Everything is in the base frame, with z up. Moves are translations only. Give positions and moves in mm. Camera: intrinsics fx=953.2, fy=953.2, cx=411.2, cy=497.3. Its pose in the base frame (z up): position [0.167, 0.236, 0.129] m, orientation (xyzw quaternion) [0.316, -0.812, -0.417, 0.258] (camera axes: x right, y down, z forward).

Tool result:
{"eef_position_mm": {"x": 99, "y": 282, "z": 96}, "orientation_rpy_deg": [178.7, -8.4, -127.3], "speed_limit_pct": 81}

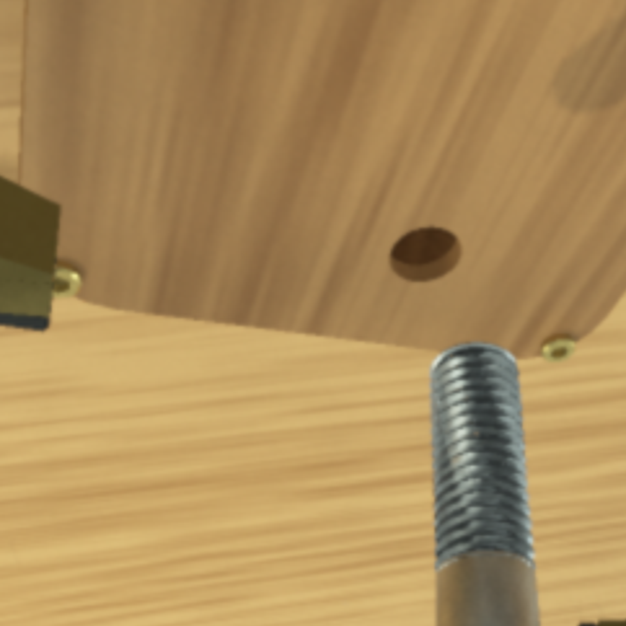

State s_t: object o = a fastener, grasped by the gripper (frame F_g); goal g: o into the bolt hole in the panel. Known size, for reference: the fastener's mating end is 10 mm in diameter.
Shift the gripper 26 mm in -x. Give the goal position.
{"x": 73, "y": 282, "z": 96}
